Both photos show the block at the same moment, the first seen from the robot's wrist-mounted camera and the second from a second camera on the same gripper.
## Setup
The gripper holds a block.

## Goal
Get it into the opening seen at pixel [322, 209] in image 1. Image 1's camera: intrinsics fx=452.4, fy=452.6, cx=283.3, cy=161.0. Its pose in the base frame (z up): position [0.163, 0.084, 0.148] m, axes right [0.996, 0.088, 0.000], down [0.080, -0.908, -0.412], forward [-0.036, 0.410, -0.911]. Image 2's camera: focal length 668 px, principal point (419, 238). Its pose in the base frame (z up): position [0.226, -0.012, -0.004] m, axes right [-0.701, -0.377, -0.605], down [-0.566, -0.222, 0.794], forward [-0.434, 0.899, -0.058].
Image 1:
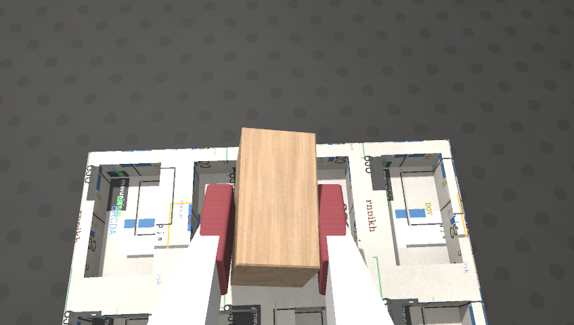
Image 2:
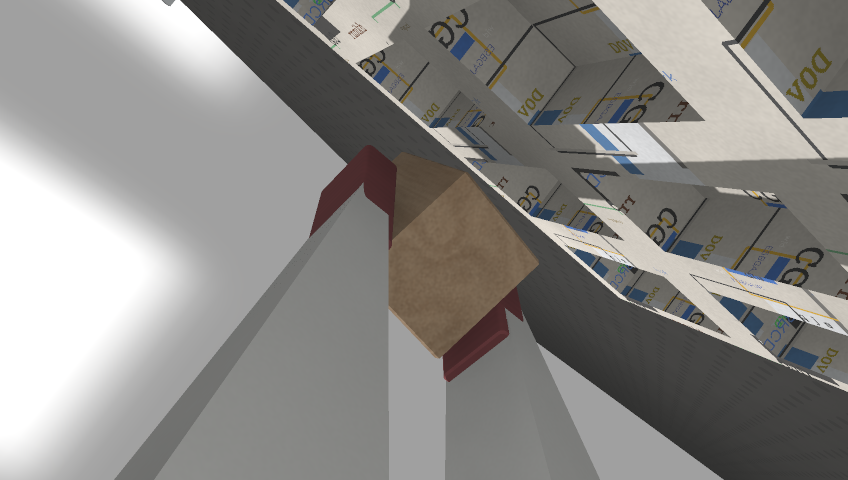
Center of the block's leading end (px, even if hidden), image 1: (267, 223)
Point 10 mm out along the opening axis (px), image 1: (324, 202)
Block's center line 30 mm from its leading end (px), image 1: (278, 194)
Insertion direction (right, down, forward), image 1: [0.00, 0.41, 0.91]
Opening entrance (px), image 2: (418, 91)
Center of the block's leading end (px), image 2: (464, 200)
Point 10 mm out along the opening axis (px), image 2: (394, 122)
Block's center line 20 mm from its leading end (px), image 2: (405, 254)
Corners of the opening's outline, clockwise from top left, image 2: (355, 63), (403, 39), (498, 126), (429, 127)
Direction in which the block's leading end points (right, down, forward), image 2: [0.73, -0.68, 0.07]
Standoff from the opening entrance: 15.2 mm
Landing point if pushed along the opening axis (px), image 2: (501, 152)
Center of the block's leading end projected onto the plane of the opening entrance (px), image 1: (268, 233)
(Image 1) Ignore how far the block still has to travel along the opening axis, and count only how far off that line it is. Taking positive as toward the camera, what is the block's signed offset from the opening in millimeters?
+12.7 mm
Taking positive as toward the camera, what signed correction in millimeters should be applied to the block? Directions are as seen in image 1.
-12.7 mm
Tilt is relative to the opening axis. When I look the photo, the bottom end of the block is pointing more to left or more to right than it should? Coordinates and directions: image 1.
left
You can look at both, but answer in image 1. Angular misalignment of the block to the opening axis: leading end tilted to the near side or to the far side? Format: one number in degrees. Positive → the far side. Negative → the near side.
-3.5
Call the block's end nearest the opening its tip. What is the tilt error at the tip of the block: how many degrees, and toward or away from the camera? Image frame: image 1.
3.5° toward the camera
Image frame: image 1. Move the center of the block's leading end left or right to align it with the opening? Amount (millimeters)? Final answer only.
Right, 22.5 mm
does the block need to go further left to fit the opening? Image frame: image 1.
no
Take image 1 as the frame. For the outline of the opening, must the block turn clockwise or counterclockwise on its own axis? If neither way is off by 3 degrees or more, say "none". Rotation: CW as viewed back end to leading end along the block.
none
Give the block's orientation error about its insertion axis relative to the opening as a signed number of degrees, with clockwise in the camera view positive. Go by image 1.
2.2°
